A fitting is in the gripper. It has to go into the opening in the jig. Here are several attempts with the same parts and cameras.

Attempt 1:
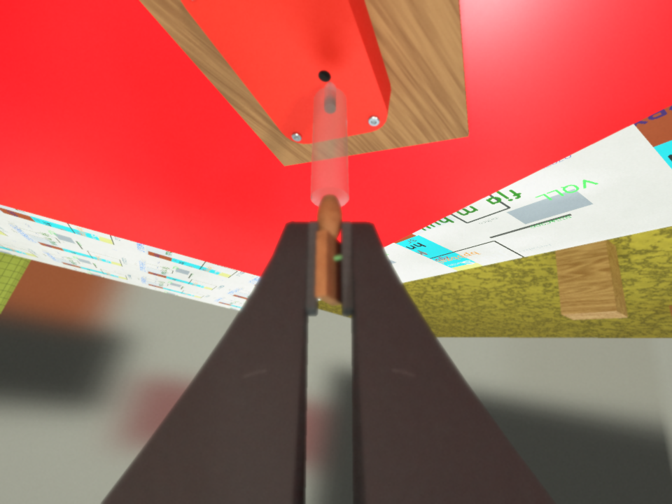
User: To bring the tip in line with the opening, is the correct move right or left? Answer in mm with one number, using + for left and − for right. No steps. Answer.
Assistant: 2

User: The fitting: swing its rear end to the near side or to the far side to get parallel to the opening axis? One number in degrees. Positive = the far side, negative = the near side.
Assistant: 4.7

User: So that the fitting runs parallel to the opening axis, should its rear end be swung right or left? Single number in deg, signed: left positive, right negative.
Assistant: 9.3

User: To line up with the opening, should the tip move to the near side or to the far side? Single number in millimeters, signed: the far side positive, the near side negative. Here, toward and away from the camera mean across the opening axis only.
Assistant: 3

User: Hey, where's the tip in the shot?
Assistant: [330, 84]

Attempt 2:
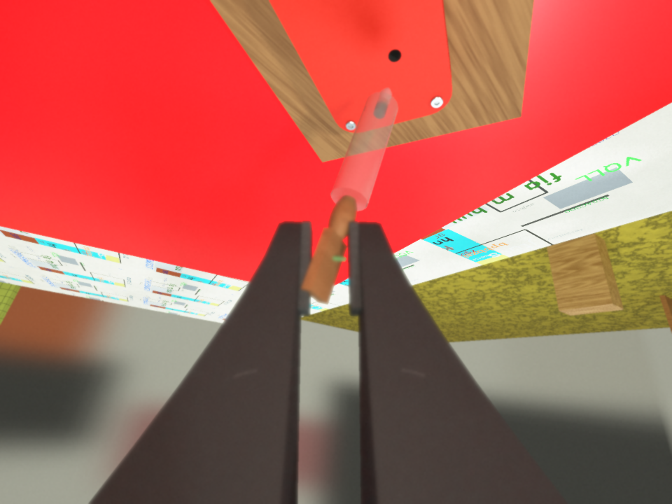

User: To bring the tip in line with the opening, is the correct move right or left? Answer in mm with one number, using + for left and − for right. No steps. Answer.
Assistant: -2

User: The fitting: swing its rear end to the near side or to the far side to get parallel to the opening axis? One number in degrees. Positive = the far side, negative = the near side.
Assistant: 1.6

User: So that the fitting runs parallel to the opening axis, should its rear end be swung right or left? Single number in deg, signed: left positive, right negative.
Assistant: -11.3

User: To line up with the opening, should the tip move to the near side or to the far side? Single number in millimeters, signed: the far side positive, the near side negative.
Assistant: -1

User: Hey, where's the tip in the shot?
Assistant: [387, 90]

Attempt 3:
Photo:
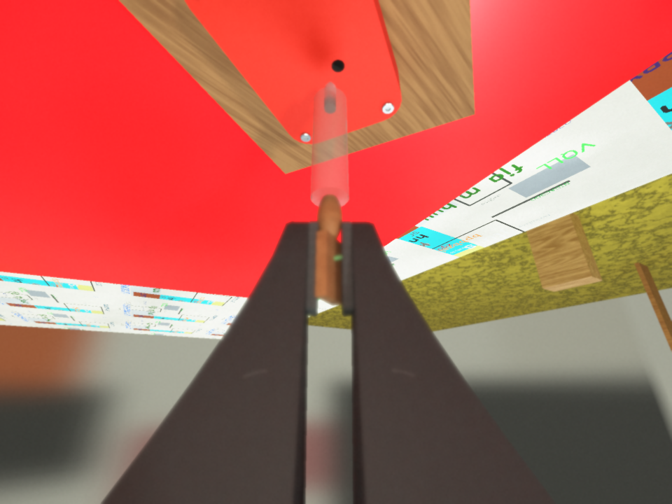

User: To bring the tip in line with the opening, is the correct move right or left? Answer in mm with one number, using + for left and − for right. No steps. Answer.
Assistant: -2

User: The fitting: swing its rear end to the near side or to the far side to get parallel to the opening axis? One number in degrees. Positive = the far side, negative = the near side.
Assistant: 0.0

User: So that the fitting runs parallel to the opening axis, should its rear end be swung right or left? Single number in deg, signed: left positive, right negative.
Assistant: 0.0

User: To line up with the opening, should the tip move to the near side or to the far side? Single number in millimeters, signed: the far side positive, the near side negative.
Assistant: -1

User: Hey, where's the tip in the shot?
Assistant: [330, 84]
